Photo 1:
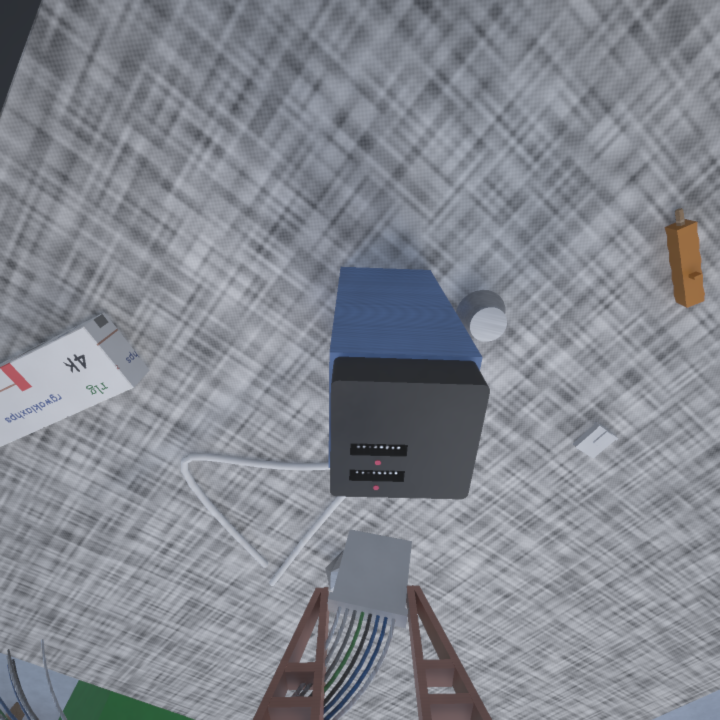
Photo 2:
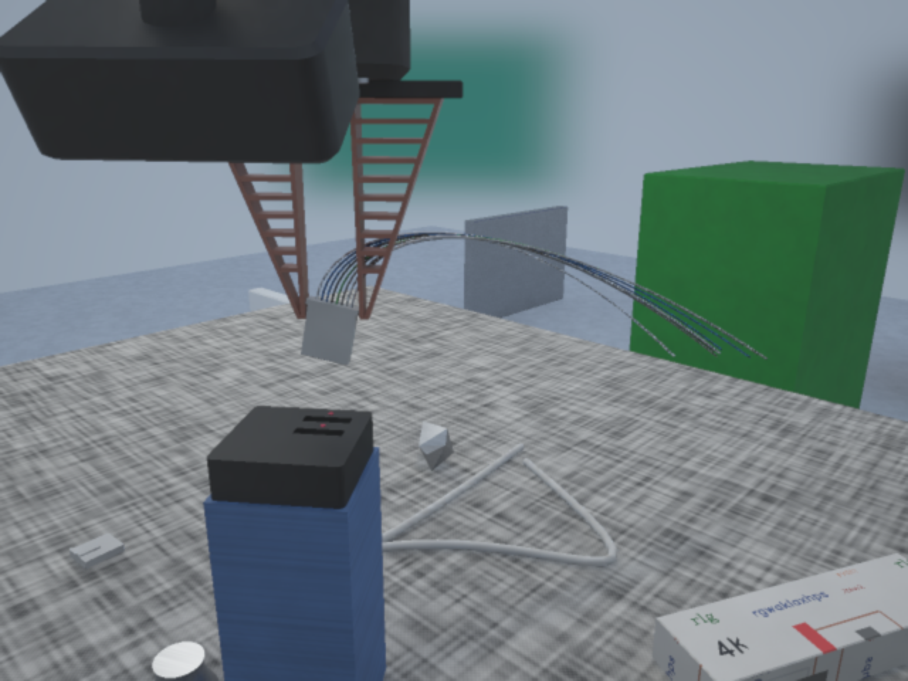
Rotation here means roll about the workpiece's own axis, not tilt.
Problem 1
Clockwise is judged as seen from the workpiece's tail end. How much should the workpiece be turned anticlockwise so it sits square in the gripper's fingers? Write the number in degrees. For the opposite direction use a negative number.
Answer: 4
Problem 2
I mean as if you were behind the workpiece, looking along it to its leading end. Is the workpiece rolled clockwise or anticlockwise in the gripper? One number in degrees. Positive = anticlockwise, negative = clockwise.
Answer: -4
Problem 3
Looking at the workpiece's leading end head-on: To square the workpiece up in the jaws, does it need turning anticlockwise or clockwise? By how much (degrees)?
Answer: clockwise, 4°
